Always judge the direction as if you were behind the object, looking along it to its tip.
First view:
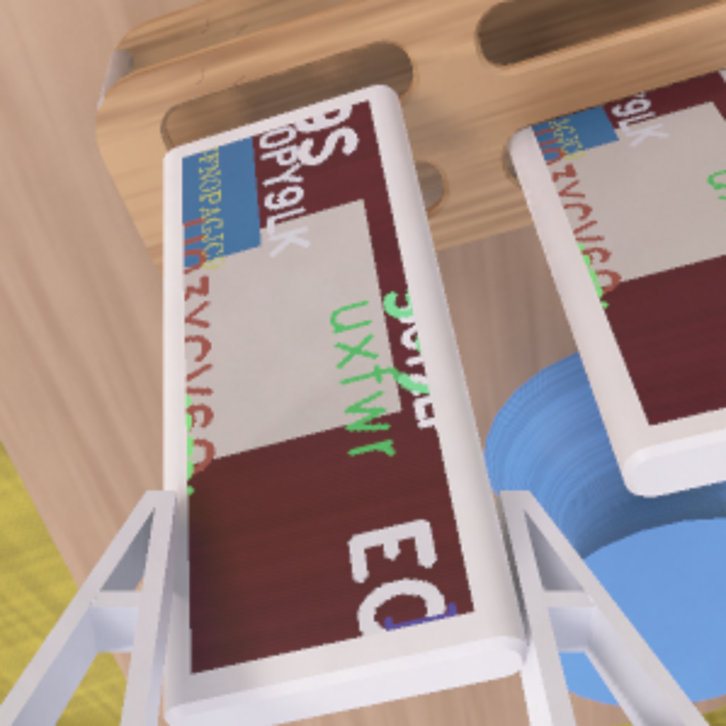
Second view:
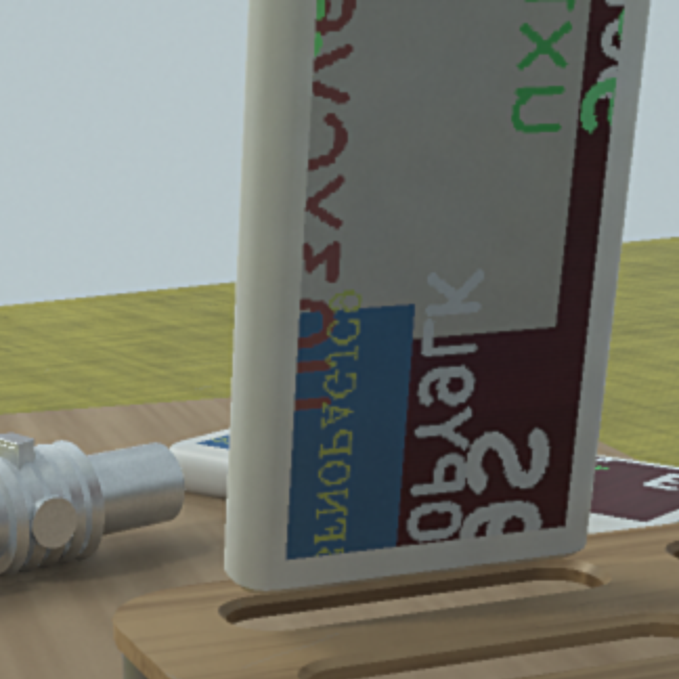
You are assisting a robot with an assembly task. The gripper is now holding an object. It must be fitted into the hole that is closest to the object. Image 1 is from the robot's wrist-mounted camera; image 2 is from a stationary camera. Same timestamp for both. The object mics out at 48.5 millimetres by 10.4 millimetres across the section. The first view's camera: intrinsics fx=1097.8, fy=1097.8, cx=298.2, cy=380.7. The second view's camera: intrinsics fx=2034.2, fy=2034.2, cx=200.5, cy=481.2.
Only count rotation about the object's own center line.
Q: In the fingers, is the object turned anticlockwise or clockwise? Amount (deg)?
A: 17° anticlockwise
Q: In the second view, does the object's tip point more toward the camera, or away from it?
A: away
